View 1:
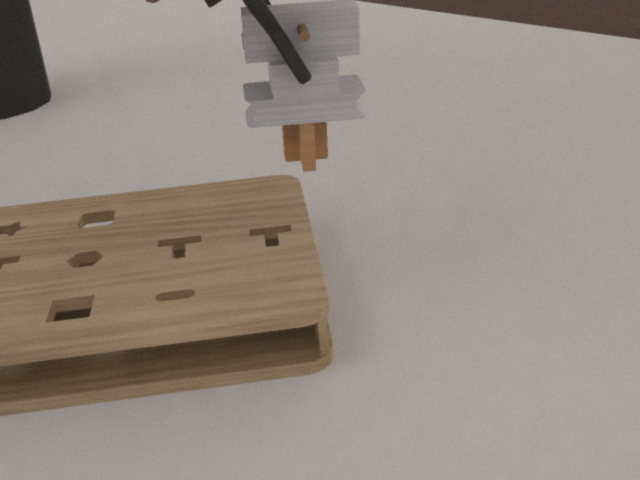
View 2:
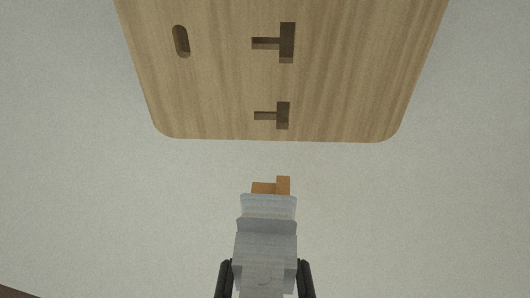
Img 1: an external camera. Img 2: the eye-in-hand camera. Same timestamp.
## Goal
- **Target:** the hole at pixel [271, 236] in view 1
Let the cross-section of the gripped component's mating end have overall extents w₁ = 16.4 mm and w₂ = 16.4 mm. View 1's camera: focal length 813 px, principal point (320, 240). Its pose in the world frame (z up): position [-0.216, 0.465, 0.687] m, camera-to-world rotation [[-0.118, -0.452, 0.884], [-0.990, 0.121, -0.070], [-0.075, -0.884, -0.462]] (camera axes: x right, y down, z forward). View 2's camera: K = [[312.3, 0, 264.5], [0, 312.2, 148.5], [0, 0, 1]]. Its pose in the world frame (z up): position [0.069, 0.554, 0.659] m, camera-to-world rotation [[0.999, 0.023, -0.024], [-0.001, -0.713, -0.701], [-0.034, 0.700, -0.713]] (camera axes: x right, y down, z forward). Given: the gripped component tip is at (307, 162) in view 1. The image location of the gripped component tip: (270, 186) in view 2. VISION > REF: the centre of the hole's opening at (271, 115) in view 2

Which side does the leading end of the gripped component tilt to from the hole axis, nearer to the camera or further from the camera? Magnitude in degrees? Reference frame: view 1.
2° further
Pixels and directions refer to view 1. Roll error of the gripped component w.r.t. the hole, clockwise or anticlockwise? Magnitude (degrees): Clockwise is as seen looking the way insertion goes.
0°
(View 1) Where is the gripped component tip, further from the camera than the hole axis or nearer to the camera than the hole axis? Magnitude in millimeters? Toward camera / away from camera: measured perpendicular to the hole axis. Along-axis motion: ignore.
1.1 mm further
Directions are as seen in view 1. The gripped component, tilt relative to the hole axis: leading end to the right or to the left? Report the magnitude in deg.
2° left
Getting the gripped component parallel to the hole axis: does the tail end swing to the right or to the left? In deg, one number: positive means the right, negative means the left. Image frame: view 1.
-2
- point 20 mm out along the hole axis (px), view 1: (265, 189)
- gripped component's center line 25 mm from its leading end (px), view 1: (304, 99)
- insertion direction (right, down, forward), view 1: [0.08, 0.88, 0.46]
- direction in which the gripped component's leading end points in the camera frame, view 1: [0.04, 0.87, 0.49]
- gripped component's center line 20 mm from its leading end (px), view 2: (268, 226)
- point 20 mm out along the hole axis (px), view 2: (270, 145)
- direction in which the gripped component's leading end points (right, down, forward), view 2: [0.07, -0.72, 0.69]
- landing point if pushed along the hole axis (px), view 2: (271, 141)
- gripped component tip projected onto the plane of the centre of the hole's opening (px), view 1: (313, 230)
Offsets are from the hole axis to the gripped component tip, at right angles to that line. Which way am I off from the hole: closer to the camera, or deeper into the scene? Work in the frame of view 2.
Deeper into the scene.
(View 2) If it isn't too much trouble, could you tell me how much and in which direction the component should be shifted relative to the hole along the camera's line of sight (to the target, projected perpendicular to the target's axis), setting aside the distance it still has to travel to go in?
16.7 mm toward the camera
